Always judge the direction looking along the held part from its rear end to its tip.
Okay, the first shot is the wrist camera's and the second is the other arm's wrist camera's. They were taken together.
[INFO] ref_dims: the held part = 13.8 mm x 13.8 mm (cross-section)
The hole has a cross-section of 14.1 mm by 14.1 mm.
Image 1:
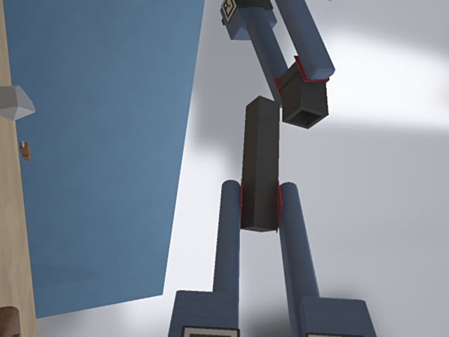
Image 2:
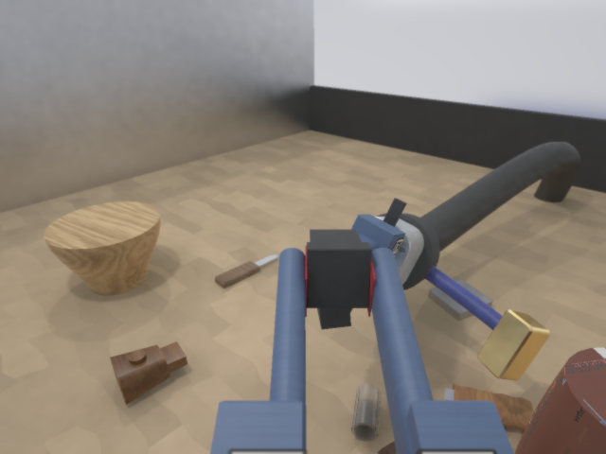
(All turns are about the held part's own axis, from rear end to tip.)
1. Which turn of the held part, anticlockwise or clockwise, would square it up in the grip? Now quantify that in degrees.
Anticlockwise, 29°

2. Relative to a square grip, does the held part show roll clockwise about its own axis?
Yes

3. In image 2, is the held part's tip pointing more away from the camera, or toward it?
Toward
